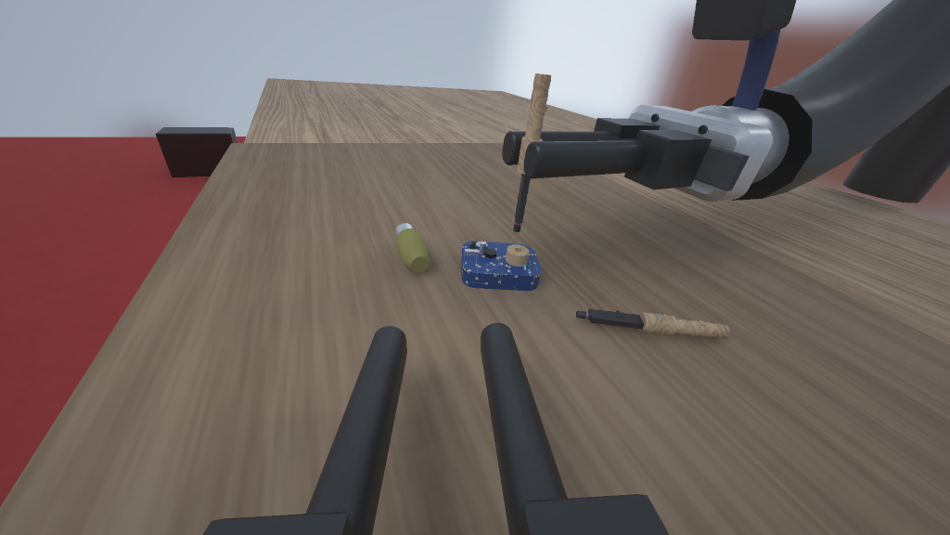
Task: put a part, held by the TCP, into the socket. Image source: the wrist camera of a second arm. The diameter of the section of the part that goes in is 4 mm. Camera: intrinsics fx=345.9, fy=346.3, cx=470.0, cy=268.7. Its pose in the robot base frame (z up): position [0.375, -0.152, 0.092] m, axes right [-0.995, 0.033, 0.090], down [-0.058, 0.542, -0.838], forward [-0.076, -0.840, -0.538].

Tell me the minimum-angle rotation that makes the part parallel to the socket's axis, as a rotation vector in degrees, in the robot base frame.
[-1, 0, 0]
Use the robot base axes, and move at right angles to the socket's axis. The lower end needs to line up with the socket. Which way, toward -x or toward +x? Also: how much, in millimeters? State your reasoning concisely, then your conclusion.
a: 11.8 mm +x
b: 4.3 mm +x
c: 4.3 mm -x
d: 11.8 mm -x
Move to the right ≈ 3.0 mm, along [-0.97, 0.23, 0.00]
Move further from the camera ≈ 5.9 mm, along [-0.23, -0.97, 0.00]
x: 3.0 × -0.97 + 5.9 × -0.23 = -4.3 mm
Answer: c
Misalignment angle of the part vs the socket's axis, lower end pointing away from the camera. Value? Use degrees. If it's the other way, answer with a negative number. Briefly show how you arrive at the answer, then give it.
If it were straight, the part would be seen about 65° from end-on
It's seen about 65° from end-on
Its rear end leans 65 - 65 = 0°
Answer: 0
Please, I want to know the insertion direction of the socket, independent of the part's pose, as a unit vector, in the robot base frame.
[0.00, 0.00, -1.00]
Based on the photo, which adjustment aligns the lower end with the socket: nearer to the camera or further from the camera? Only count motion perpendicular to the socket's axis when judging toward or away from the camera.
Further
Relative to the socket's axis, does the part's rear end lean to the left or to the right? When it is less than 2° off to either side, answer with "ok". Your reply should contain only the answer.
ok
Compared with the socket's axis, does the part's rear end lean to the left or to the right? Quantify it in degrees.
0°
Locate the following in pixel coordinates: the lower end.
[516, 230]
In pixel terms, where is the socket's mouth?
[518, 249]
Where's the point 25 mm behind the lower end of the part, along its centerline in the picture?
[523, 189]
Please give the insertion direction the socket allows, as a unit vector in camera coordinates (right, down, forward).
[-0.09, 0.84, 0.54]
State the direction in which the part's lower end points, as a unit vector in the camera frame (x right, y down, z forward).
[-0.08, 0.85, 0.53]
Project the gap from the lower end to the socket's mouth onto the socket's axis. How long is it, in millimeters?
15.3 mm
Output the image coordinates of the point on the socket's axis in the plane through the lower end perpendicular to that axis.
[522, 227]
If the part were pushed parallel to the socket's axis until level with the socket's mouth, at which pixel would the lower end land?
[512, 253]
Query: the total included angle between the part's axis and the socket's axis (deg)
1°
